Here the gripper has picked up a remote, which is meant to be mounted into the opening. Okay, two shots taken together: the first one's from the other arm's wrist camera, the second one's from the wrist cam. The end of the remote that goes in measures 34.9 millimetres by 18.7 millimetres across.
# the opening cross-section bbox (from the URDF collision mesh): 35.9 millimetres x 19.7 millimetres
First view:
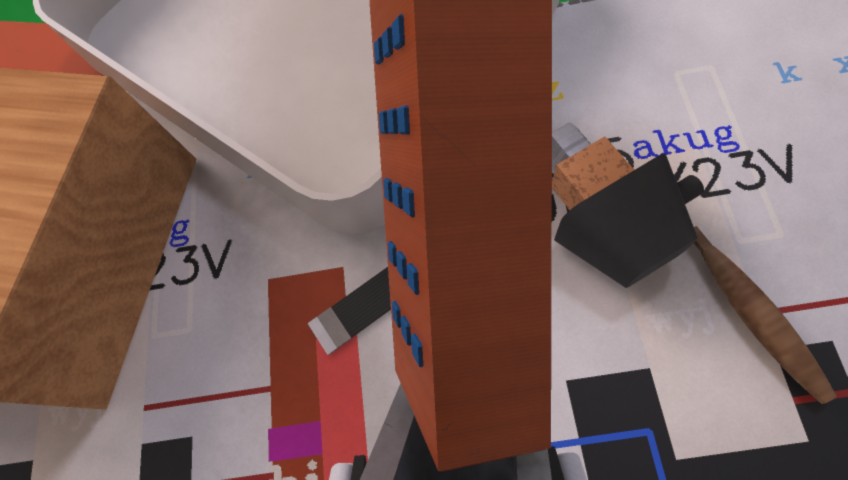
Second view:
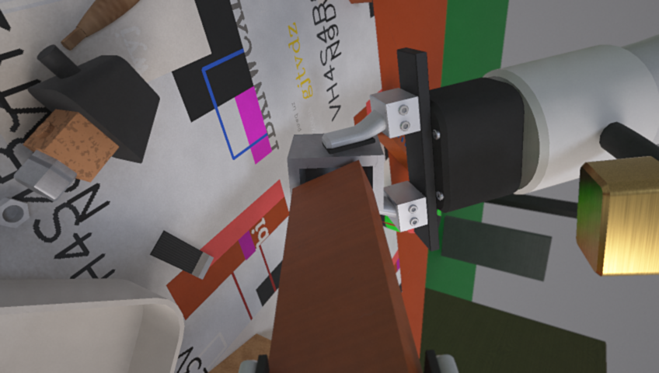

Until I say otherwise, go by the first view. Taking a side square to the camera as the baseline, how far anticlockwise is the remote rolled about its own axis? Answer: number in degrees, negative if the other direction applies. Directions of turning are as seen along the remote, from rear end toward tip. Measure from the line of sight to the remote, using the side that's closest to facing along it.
17

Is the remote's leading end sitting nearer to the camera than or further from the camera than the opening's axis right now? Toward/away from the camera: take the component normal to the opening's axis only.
further

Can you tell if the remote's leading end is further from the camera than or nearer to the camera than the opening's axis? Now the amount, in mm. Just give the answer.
further, 2 mm

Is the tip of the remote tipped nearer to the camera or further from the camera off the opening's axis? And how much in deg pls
further, 1°

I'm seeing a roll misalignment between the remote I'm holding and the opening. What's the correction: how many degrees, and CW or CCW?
23° CW

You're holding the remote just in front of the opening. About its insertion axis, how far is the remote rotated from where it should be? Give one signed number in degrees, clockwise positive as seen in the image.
-23°
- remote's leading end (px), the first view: (461, 407)
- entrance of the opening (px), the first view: (462, 430)
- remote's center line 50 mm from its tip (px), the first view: (451, 137)
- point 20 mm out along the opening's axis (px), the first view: (460, 329)
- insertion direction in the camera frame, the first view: [0.03, 0.98, 0.20]
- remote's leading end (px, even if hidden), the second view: (333, 189)
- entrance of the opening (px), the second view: (336, 185)
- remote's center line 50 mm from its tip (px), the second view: (337, 247)
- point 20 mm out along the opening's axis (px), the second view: (337, 204)
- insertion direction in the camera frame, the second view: [0.00, -0.42, 0.91]
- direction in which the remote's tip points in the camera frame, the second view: [-0.02, -0.44, 0.90]
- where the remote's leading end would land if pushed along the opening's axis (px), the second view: (333, 186)
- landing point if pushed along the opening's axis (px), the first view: (462, 426)

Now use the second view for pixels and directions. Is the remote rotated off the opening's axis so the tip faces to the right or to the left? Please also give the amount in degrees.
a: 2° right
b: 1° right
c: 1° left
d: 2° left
d

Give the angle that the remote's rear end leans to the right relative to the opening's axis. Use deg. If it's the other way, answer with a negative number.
2
